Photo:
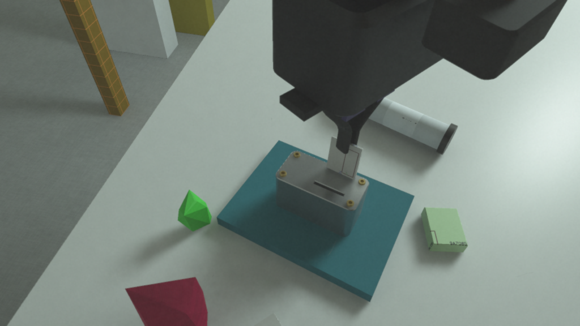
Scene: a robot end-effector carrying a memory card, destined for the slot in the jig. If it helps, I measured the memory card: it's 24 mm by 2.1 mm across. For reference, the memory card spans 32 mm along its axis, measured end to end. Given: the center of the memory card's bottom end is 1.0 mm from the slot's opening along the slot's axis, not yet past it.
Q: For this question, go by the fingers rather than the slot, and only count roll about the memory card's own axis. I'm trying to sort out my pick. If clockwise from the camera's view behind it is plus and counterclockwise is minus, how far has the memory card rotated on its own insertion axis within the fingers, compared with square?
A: -17.2°
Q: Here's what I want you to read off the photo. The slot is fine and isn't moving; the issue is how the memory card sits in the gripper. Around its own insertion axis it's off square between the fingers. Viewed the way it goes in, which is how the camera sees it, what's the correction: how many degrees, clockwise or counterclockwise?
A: 17.2 degrees clockwise
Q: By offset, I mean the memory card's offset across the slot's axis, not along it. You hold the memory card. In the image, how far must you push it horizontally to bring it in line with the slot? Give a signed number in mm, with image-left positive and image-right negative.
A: +6.8 mm
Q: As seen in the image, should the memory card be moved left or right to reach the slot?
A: Left
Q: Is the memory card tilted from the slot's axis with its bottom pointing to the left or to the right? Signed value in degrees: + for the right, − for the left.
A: -1.1
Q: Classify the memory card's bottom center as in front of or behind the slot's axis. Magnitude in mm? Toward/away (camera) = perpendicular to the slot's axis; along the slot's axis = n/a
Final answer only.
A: 16.1 mm behind
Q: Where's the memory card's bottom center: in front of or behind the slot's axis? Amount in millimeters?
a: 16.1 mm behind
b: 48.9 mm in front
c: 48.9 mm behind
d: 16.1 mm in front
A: a
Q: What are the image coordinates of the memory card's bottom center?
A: (340, 172)
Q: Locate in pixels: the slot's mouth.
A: (328, 188)
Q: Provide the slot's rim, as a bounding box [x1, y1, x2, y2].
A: [313, 180, 344, 196]
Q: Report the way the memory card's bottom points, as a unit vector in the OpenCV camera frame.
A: [-0.05, 0.69, 0.72]
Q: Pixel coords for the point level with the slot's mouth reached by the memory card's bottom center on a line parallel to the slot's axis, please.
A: (340, 173)
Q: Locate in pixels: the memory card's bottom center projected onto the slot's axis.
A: (328, 187)
